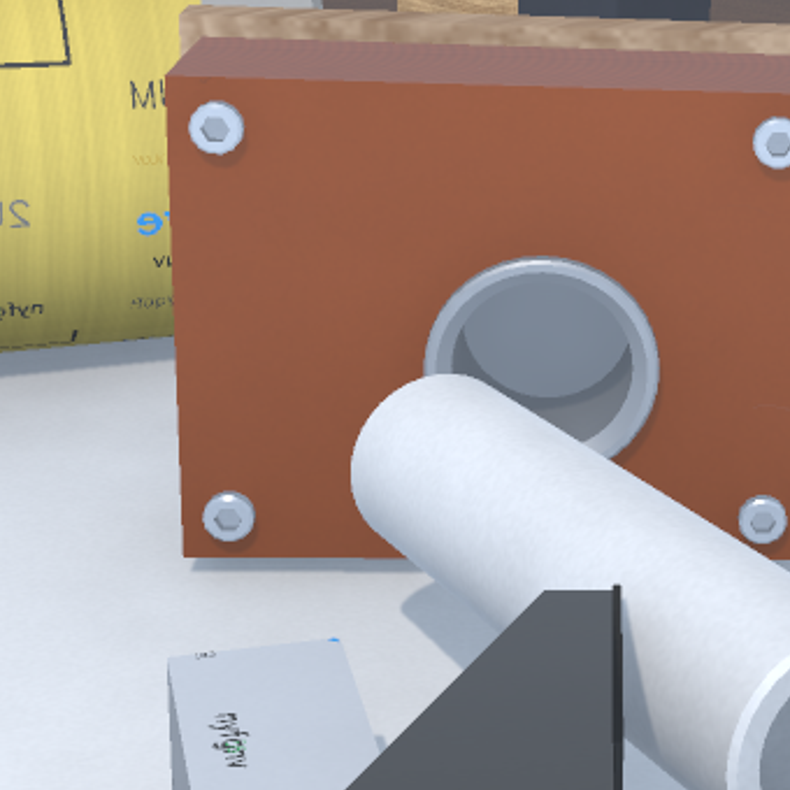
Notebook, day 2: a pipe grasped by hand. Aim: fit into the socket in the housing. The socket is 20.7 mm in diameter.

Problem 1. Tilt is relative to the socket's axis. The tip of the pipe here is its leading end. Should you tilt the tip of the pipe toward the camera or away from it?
toward
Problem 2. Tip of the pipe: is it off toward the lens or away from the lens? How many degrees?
Away from the lens, 7°
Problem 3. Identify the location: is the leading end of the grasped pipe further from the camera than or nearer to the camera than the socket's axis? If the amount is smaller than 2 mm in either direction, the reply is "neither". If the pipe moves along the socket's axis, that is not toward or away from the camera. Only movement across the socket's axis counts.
Further
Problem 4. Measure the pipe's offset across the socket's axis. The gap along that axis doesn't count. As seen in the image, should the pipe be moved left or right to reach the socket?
Right
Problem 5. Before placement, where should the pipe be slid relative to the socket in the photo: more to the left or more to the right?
It should be slid more to the right.
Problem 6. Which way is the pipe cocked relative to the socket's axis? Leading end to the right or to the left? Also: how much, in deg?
Left, 27°
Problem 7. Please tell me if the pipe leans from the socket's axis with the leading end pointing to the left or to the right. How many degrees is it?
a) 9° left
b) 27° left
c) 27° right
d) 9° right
b
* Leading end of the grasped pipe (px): (437, 461)
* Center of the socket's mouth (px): (542, 372)
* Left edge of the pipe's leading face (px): (351, 460)
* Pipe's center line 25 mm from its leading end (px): (538, 533)
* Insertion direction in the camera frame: [-0.11, -0.29, 0.95]
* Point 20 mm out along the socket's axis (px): (535, 435)
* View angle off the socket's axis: 20°
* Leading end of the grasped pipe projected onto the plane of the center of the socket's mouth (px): (448, 414)
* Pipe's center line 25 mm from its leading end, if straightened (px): (417, 557)
